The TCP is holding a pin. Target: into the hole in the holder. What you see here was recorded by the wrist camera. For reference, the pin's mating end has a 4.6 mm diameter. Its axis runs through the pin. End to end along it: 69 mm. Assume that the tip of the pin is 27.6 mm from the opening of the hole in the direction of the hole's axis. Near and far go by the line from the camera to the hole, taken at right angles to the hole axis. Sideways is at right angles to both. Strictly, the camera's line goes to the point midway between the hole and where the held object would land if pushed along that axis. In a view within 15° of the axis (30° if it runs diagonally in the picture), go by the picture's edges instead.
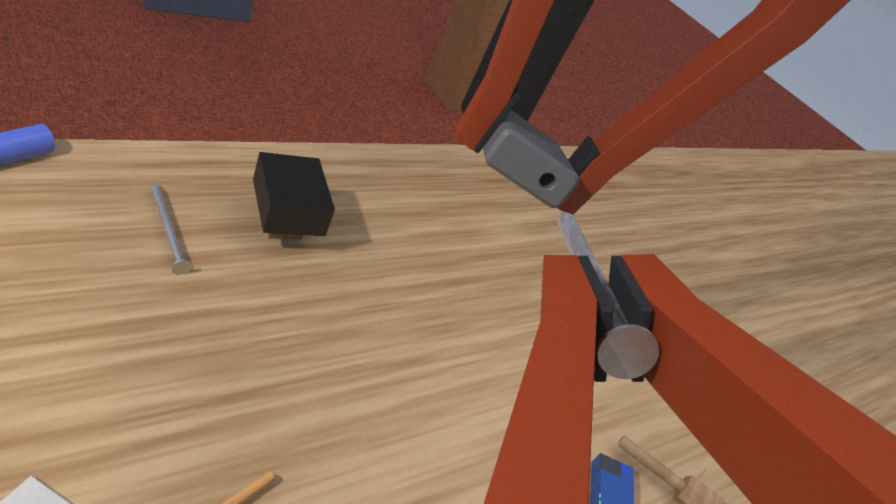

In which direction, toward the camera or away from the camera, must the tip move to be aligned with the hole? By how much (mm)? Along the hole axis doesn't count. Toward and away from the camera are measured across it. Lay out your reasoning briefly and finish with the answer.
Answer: Tip at (562, 212), hole at (547, 181)
Gap along the axis ≈ 27.6 mm
Pushed straight in, it lands at (547, 181)
Its miss has a component of 0.0 px toward the camera
Scale that way ≈ 3.1 px/mm
Offset = 0.0 / 3.1 = 0.0 mm
Final answer: 0.0 mm
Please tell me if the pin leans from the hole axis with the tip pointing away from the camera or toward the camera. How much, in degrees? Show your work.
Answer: If it were straight, the pin would be seen about 22° from end-on
It's seen about 22° from end-on
Its tail end leans 22 - 22 = 0°
Final answer: 0 degrees
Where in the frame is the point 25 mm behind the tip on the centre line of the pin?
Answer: (579, 249)
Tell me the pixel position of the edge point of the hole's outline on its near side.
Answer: (544, 174)
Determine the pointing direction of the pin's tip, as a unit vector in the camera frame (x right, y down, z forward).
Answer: [0.02, -0.40, 0.92]
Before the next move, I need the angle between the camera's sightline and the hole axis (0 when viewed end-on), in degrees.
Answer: 19
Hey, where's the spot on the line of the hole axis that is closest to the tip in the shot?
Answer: (562, 212)
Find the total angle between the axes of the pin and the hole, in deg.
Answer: 0
